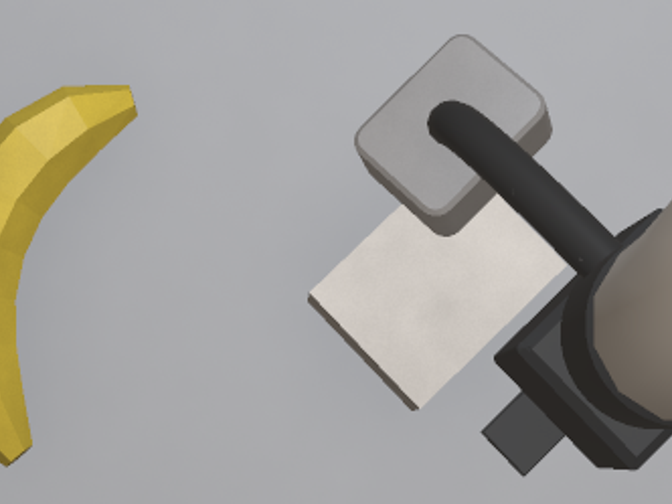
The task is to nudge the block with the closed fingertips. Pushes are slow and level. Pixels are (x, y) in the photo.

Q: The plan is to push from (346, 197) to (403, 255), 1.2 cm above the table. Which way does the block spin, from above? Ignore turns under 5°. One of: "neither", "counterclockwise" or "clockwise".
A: neither
